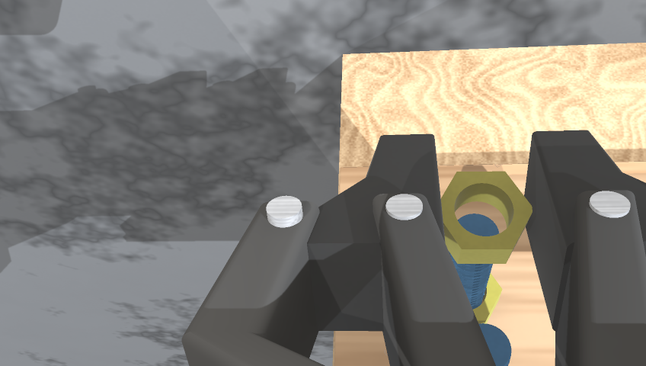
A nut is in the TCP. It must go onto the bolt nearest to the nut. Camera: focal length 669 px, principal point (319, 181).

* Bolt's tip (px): (475, 233)
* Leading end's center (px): (478, 226)
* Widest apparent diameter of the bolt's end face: 48 px
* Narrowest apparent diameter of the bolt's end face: 41 px
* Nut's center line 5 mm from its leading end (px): (482, 214)
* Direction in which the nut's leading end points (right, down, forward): [0.09, 0.44, 0.89]
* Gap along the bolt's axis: 3.8 mm
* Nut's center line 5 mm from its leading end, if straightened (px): (481, 211)
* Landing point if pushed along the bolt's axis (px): (476, 236)
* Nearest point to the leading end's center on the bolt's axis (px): (478, 223)
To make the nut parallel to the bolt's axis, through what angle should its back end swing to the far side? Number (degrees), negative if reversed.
+4
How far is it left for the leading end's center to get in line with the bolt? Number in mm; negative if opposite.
+0.2
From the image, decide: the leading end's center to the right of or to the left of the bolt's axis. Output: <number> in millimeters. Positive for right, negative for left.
+0.2
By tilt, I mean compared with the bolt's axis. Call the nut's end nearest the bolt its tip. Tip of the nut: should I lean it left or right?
Right.
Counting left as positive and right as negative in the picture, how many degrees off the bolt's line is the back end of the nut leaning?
-2°
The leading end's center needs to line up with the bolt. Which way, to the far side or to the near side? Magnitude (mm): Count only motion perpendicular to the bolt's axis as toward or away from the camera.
0.6 mm to the far side
